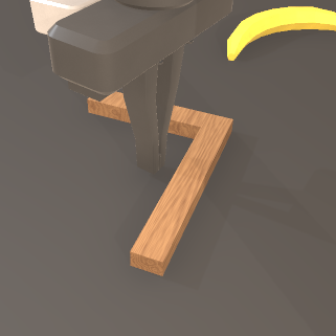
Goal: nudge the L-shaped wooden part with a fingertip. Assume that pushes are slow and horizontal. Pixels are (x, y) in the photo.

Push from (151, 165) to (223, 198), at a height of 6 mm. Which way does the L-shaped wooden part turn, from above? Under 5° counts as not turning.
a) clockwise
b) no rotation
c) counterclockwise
c
